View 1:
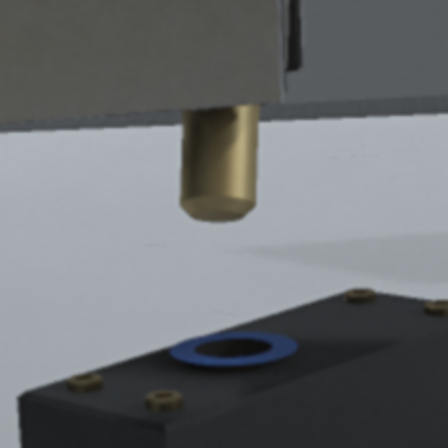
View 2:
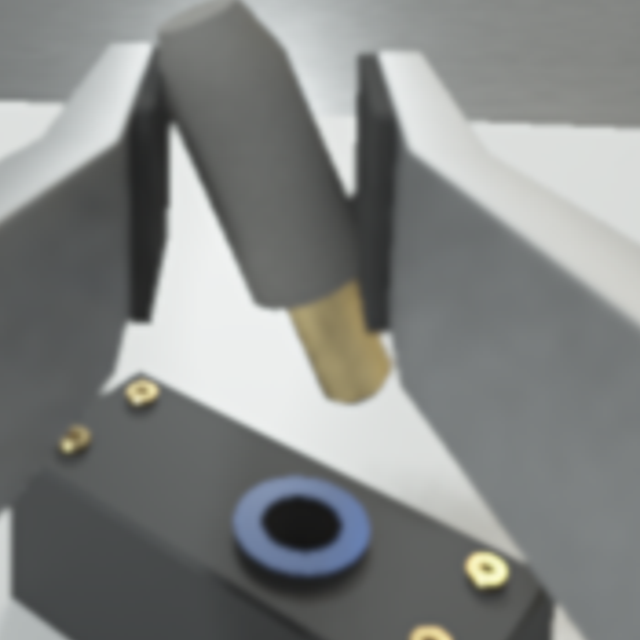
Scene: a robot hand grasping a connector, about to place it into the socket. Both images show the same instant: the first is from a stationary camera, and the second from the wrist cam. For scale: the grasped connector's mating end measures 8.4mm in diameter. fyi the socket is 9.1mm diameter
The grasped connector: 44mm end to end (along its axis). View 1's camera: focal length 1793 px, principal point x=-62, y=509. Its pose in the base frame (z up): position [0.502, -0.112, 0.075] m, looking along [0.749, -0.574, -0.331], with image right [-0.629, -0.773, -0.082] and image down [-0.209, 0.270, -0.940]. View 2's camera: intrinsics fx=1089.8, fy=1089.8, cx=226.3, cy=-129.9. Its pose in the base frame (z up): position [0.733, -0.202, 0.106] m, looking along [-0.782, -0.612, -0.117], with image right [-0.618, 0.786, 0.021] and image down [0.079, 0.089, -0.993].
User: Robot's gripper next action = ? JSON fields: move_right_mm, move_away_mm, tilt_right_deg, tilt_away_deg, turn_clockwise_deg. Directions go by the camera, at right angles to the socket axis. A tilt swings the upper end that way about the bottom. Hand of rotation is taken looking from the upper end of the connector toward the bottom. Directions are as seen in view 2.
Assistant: {"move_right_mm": -5.9, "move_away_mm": 0.2, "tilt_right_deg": 24, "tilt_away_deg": 1, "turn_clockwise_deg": 0}
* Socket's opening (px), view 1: x=233, y=348
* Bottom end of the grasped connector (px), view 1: x=217, y=216
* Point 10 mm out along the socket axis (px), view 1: x=230, y=263
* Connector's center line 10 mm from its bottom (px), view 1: x=220, y=127
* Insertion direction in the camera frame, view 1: [0.08, 0.94, 0.33]
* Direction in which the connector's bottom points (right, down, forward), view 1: [-0.04, 1.00, -0.07]
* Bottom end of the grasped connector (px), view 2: x=361, y=387
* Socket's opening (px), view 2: x=301, y=523
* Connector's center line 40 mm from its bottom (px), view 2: x=213, y=49
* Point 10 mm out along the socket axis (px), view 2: x=304, y=437
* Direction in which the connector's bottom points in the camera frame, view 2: [0.39, 0.92, 0.08]
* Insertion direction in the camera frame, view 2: [-0.02, 0.99, 0.12]
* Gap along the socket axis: 17 mm
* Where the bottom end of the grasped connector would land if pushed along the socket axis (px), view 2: x=355, y=529
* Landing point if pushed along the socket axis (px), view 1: x=221, y=361
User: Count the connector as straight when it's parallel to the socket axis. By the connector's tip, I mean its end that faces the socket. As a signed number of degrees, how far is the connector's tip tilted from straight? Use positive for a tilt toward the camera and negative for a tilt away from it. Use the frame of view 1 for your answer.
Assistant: +24.2°
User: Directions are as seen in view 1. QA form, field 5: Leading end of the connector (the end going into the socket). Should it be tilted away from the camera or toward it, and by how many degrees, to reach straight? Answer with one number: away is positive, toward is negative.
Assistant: 24.2°
